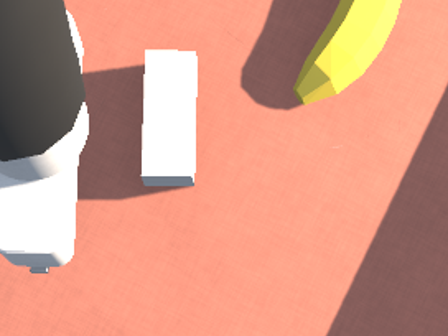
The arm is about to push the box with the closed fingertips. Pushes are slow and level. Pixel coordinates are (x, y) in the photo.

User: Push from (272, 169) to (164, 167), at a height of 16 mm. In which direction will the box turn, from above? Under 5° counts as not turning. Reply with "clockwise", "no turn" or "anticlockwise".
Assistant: clockwise
